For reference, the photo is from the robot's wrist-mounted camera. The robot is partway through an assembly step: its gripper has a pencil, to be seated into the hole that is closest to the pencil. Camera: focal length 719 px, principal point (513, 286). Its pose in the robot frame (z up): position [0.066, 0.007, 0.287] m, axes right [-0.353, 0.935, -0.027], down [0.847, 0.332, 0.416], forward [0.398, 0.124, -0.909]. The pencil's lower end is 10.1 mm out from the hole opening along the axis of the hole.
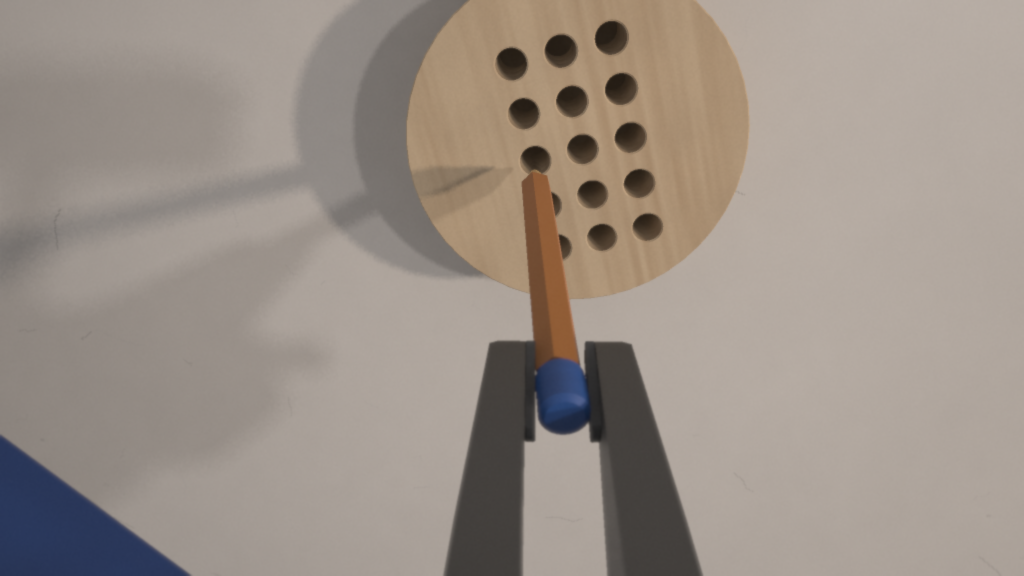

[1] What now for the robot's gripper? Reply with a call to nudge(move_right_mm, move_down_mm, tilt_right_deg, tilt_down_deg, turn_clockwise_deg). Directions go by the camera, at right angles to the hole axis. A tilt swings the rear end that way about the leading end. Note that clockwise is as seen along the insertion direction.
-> nudge(0.3, 0.0, -3, -5, 0)

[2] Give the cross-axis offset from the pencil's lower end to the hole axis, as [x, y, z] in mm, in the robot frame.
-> [-0.1, 0.2, 0.0]

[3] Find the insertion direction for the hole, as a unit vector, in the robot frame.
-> [0.00, 0.00, -1.00]

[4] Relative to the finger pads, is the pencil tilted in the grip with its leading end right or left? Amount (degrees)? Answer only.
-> left, 2 deg

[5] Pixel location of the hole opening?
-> (534, 161)

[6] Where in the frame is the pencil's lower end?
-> (534, 170)

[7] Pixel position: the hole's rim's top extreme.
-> (535, 146)

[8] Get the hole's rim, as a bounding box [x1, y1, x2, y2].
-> [520, 146, 549, 175]

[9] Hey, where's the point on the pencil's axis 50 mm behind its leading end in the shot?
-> (543, 244)

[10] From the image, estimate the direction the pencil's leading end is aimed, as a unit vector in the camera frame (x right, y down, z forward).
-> [-0.02, -0.49, 0.87]

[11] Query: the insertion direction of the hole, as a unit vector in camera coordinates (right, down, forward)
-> [0.03, -0.42, 0.91]

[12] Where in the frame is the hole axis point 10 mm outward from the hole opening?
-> (535, 170)

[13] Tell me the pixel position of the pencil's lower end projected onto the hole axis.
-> (535, 170)

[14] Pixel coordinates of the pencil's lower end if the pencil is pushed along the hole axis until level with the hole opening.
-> (534, 161)
